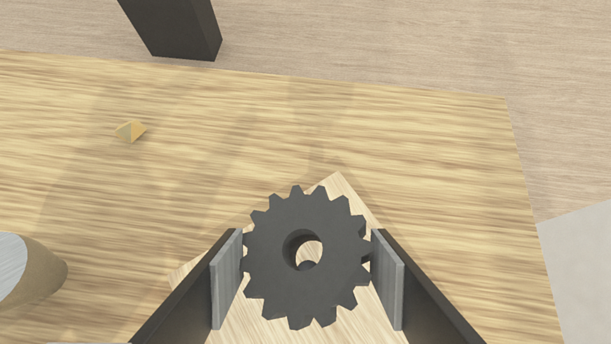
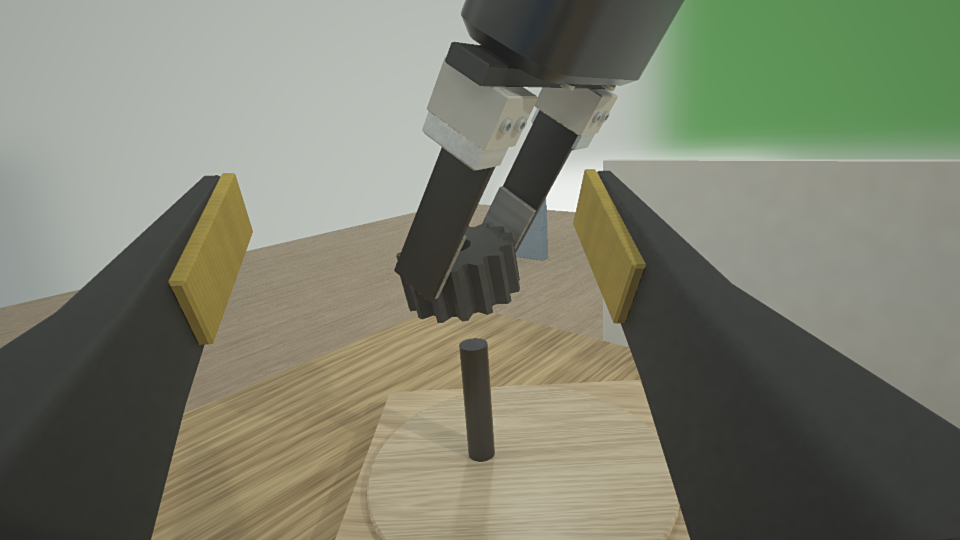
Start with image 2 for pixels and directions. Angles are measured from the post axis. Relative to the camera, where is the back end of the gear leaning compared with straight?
Toward the camera
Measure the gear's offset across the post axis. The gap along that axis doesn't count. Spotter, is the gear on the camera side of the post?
No
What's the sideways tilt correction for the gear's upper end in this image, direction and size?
Right, 7°
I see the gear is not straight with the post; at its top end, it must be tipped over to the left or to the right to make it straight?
It must be tipped to the right.
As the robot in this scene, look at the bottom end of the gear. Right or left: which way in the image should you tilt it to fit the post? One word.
left
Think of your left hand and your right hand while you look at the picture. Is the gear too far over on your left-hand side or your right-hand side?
It's too far over on the left-hand side.
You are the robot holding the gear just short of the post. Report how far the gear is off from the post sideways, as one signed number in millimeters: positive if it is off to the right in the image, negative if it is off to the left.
-2 mm
